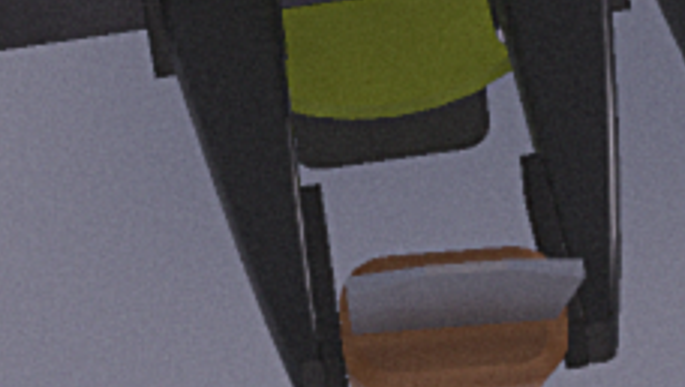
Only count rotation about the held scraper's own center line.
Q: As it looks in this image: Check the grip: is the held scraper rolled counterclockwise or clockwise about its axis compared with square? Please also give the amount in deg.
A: 3° clockwise
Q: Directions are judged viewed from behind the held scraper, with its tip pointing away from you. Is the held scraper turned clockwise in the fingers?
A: No
